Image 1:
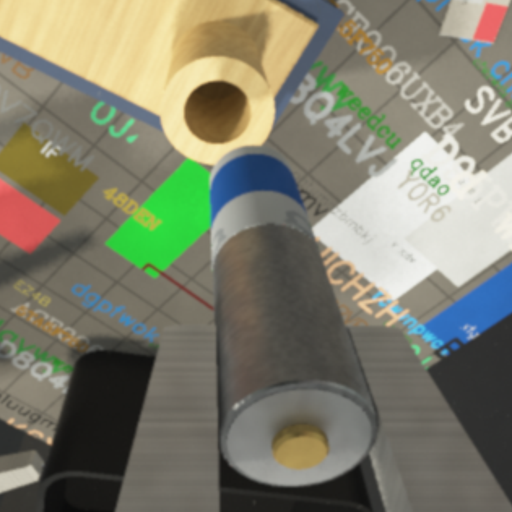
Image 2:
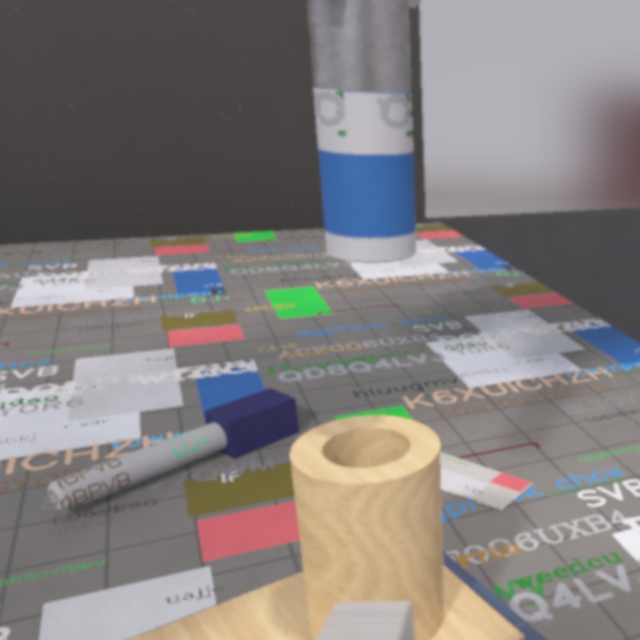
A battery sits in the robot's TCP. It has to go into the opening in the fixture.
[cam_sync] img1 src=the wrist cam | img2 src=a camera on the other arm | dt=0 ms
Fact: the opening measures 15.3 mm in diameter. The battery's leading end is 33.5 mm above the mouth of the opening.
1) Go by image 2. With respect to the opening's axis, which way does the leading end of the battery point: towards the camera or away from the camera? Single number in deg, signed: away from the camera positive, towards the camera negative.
-1

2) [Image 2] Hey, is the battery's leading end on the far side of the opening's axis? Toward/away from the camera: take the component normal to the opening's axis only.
Yes

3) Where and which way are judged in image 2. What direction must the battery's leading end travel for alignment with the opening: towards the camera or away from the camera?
Towards
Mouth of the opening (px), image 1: (217, 113)
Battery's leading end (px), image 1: (251, 182)
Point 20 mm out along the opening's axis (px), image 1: (218, 149)
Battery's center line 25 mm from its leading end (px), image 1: (267, 270)
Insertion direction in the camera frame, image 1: [-0.01, -0.48, 0.88]
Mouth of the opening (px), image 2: (366, 446)
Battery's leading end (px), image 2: (372, 253)
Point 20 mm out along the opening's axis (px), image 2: (359, 340)
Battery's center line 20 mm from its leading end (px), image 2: (365, 124)
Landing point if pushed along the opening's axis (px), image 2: (383, 434)
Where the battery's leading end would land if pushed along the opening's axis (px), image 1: (240, 113)
